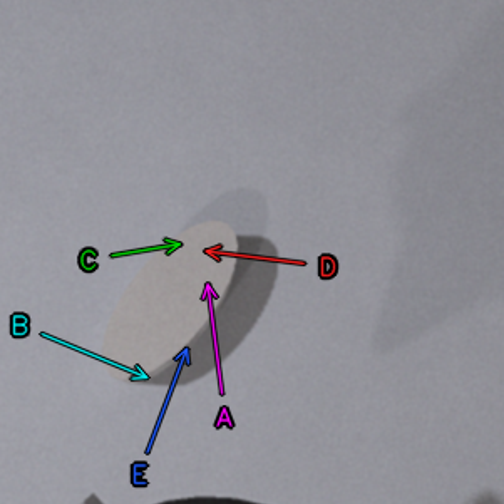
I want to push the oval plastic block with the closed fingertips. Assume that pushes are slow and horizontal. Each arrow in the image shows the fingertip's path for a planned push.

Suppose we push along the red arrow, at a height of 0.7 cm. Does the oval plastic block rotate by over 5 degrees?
Yes
